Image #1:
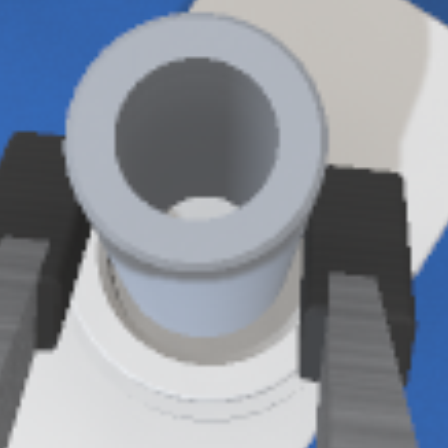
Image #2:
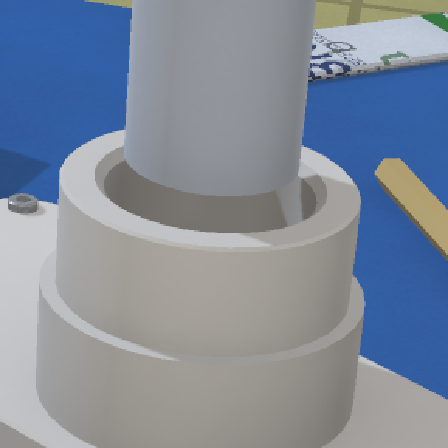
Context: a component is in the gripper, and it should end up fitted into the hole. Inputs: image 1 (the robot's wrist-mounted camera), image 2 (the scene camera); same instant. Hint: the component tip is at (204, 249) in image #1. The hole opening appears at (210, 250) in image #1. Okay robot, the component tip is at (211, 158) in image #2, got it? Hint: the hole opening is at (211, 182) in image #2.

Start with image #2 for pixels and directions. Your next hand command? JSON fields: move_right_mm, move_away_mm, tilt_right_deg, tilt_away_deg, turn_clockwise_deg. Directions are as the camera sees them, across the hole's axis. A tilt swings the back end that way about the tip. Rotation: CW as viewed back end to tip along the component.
{"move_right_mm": 0.2, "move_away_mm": -0.7, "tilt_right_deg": 0, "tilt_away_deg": 0, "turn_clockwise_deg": 0}
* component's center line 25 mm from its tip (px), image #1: (202, 221)
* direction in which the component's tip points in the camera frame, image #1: [-0.02, 0.26, 0.97]
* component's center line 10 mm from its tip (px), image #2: (217, 82)
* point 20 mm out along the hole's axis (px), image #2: (223, 27)
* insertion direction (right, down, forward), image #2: [-0.12, 0.83, 0.55]
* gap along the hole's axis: 3 mm
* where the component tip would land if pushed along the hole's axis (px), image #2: (210, 180)
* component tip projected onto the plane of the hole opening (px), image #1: (204, 252)
